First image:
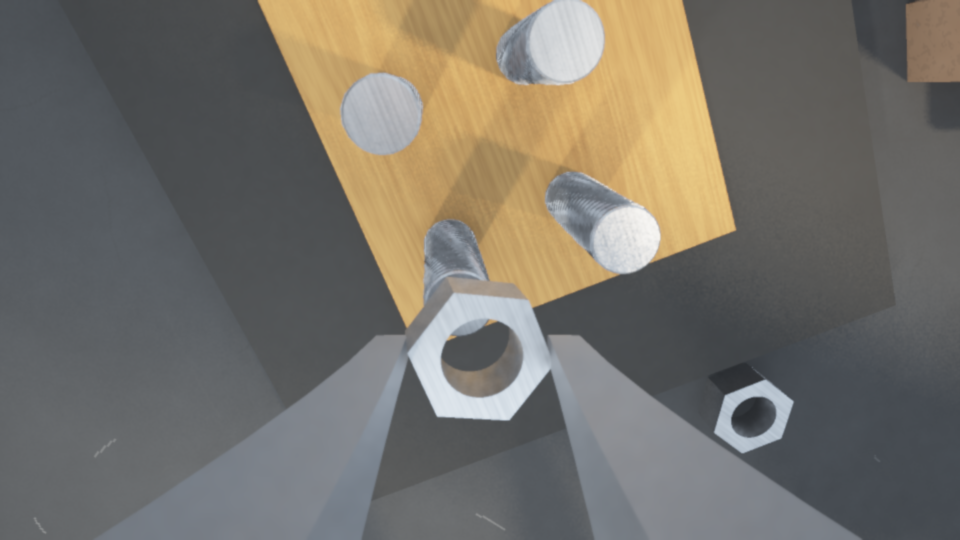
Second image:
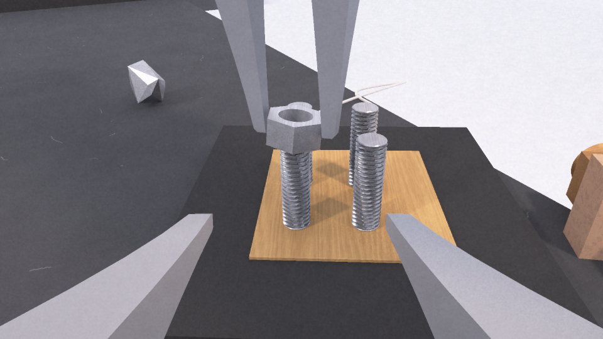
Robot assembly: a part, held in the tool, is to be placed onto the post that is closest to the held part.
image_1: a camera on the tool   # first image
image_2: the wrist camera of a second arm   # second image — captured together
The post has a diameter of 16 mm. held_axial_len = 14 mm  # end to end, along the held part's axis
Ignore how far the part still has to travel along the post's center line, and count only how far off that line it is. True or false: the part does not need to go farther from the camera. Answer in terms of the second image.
False
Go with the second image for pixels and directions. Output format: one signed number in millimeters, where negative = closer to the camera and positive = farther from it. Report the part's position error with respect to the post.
-7
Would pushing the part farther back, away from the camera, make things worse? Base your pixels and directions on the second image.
No
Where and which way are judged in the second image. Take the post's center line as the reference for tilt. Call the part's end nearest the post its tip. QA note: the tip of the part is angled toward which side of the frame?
Left
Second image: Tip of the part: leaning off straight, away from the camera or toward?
Toward
